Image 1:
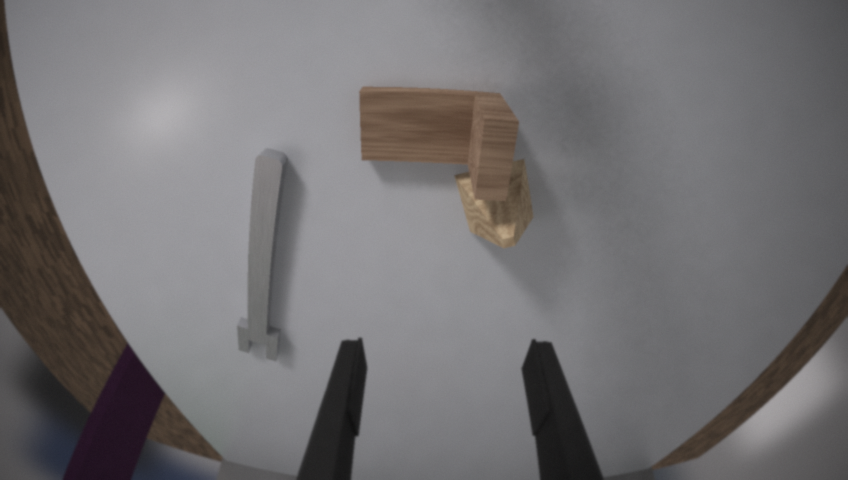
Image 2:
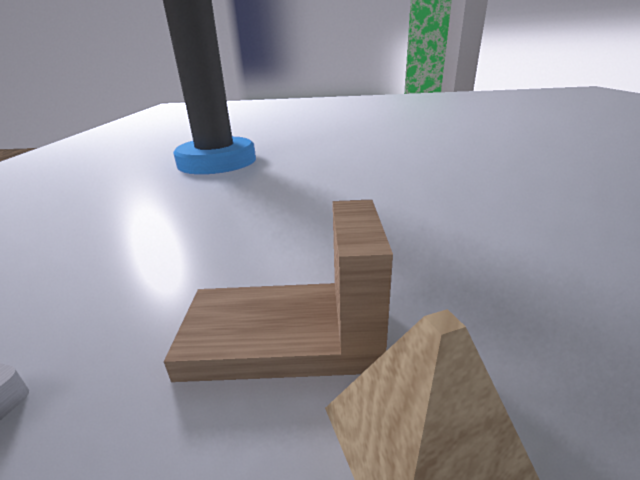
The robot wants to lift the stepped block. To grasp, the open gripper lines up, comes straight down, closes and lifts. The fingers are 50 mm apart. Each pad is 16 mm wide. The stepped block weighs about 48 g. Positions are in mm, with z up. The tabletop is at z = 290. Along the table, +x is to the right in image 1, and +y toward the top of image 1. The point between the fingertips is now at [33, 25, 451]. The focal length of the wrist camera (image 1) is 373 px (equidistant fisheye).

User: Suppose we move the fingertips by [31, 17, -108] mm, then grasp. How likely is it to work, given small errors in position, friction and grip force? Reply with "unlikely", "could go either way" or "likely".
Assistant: could go either way

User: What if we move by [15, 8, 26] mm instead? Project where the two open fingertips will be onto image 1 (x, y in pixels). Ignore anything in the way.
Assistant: [409, 419] and [600, 410]

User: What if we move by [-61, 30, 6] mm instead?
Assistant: [154, 287] and [307, 299]

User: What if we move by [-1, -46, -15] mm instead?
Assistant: [378, 387] and [495, 388]

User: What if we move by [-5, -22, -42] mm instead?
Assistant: [371, 303] and [488, 305]

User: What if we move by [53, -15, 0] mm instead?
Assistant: [526, 377] and [648, 366]

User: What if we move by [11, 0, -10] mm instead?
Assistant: [403, 328] and [553, 328]

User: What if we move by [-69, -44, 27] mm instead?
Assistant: [206, 452] and [321, 474]
